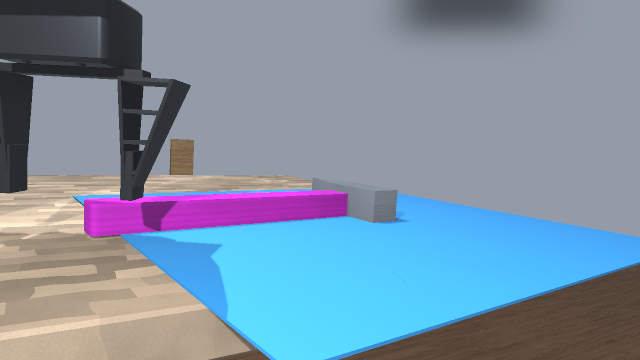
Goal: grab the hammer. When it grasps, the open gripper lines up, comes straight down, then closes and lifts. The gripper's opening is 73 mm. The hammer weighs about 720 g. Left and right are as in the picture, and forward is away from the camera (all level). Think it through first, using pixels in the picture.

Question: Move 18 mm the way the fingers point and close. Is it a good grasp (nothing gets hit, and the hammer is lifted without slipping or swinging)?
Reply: Open fingertips: (19, 218) and (125, 224)
Their height above the table: 10 mm
Way in: clear.
The fingers overlap it by 12 mm from their tips.
They only catch its edge, so the first finger pushes it aside.
Answer: No
